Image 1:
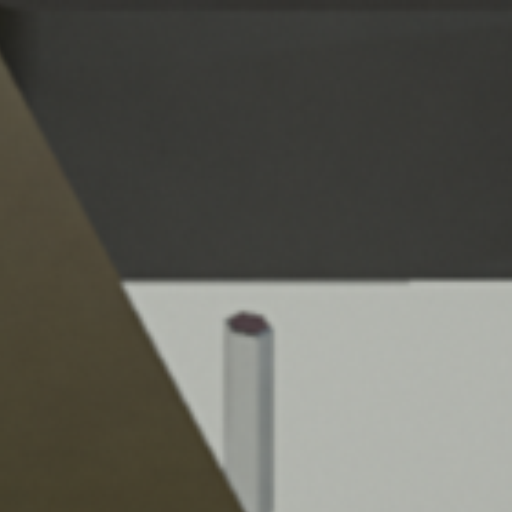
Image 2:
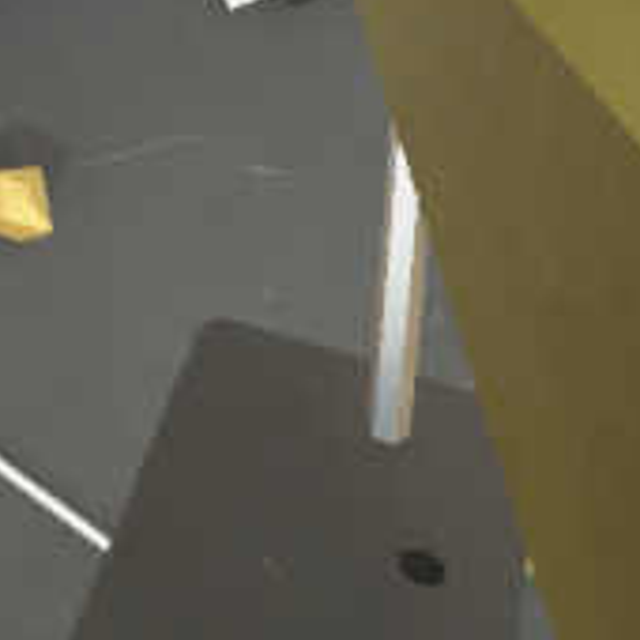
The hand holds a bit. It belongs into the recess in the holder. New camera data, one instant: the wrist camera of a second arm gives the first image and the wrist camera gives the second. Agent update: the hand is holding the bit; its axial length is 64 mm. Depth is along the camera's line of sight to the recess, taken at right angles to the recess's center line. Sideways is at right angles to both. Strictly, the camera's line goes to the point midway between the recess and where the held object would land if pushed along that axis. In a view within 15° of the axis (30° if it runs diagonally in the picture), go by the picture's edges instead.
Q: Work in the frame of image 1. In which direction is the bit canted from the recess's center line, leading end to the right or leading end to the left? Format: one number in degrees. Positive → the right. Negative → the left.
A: -2
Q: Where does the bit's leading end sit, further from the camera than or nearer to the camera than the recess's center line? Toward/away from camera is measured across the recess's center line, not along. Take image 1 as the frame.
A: further
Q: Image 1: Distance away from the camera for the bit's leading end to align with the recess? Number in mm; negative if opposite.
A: -2
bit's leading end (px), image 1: (249, 322)
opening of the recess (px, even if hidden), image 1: (311, 229)
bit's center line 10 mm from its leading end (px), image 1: (248, 469)
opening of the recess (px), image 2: (421, 562)
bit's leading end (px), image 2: (387, 430)
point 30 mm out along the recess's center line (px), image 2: (462, 181)
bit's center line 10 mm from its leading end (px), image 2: (398, 310)
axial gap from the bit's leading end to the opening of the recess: 8 mm
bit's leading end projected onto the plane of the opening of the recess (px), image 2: (378, 523)
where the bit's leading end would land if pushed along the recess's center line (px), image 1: (254, 203)
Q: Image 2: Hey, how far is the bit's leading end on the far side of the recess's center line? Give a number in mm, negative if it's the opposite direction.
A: 2
